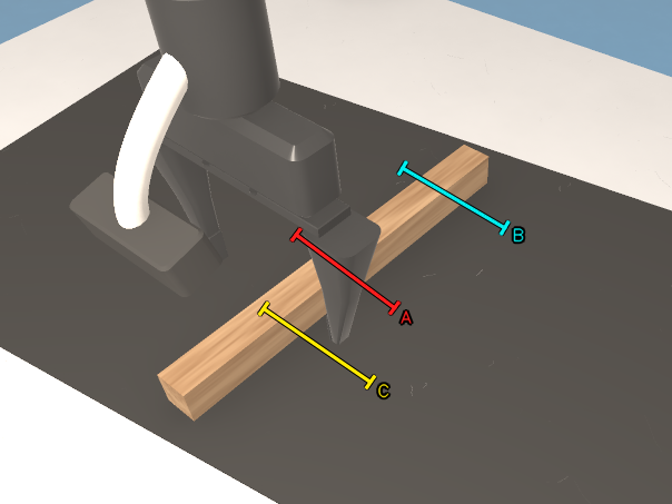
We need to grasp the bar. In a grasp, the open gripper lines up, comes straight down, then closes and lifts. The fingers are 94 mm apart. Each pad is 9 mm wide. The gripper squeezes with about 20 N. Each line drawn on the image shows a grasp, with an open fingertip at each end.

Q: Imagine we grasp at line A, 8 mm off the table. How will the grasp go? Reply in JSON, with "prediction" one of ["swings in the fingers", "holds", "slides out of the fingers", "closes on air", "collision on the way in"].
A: {"prediction": "holds"}
